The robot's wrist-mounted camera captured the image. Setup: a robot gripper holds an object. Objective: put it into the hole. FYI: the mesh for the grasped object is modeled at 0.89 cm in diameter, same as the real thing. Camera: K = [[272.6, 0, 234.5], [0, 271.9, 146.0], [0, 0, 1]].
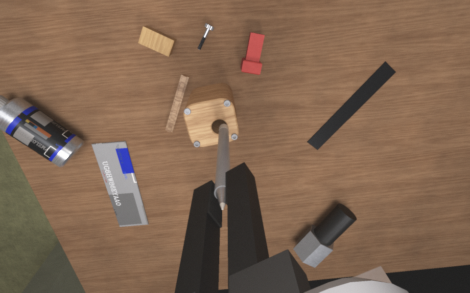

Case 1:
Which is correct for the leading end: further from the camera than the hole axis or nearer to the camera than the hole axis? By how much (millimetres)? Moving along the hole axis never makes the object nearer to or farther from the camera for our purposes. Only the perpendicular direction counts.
2 mm nearer

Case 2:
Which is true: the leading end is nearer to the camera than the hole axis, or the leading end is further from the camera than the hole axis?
nearer

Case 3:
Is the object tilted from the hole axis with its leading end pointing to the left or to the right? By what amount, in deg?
1° right

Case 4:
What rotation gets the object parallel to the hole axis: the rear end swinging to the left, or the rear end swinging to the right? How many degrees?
1° right

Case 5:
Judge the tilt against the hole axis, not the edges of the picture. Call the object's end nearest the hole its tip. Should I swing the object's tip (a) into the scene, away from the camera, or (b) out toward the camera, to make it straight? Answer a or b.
b

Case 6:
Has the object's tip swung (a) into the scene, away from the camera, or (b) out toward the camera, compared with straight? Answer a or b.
a

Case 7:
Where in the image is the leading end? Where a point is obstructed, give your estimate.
x=223, y=128

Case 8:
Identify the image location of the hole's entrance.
x=219, y=127

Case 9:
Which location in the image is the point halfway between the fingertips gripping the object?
x=224, y=183

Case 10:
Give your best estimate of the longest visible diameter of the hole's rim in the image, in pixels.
16

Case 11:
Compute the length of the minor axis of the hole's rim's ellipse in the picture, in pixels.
14

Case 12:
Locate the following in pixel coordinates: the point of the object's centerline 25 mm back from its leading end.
x=223, y=136

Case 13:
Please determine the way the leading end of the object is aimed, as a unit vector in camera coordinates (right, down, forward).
[-0.03, -0.34, 0.94]

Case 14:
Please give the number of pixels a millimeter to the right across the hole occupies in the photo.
1.1

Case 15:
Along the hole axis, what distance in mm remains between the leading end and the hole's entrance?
Hard to tell from this far: about 0 to 18 mm. A closer look would help.

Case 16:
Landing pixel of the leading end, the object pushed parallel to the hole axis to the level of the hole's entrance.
x=223, y=125

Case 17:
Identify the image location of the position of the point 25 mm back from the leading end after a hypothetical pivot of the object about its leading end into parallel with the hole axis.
x=224, y=139
